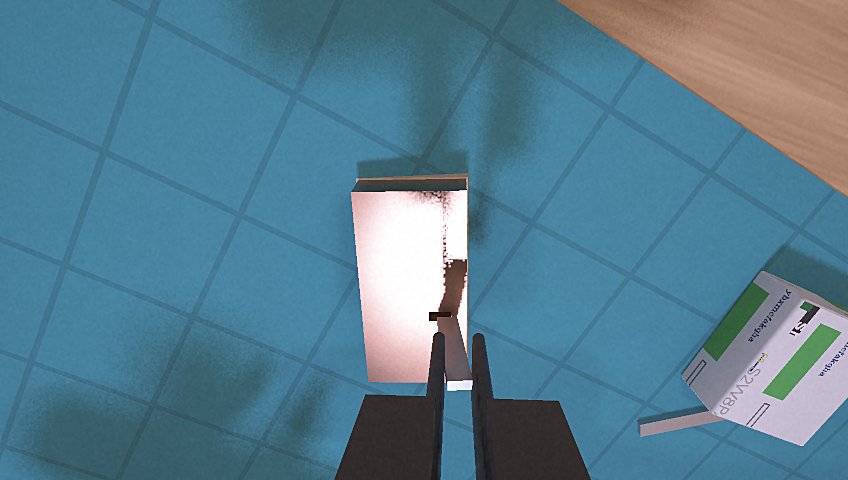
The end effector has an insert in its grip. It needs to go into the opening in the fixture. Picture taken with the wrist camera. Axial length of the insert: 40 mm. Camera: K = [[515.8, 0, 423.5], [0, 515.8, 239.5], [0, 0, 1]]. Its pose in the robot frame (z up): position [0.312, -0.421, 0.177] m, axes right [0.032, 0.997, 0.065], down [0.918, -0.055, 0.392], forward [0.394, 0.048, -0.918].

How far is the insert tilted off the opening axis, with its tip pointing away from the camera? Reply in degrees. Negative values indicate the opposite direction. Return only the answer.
+5

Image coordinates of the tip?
(447, 320)

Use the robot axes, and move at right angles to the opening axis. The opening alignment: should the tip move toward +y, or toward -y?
-y

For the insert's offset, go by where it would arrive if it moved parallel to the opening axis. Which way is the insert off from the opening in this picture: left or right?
right

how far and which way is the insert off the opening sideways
2.7 mm right

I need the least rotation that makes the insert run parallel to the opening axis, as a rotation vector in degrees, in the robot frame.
[6, 5, 1]

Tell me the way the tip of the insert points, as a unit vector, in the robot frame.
[0.08, 0.01, -1.00]

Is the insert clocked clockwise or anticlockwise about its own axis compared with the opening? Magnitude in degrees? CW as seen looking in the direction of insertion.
clockwise, 1°

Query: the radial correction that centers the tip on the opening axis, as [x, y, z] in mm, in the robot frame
[0.2, -2.7, -0.3]

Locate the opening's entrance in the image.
(439, 316)

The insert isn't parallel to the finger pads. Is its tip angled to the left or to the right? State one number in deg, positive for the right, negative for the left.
-6

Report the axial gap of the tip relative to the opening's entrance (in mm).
3.1 mm

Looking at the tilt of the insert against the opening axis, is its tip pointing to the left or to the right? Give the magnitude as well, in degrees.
left, 6°

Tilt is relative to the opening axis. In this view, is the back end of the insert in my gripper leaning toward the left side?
No

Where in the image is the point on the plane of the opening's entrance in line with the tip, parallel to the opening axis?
(447, 316)

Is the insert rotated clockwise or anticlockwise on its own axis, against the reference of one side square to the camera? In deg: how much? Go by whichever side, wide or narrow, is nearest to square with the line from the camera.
clockwise, 11°
